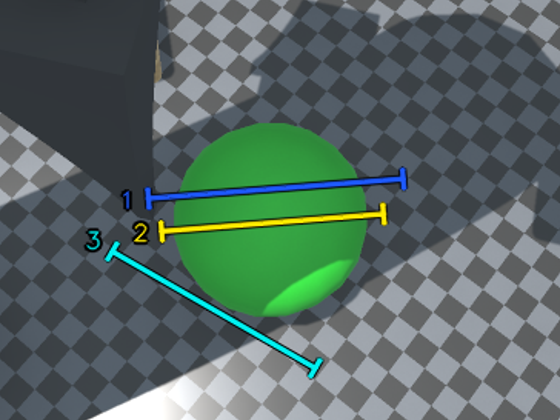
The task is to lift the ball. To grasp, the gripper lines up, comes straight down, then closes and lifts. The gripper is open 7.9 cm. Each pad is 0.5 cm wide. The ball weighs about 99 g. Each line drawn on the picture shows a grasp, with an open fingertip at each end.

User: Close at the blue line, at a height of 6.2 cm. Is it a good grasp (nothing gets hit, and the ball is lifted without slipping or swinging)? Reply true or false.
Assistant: false
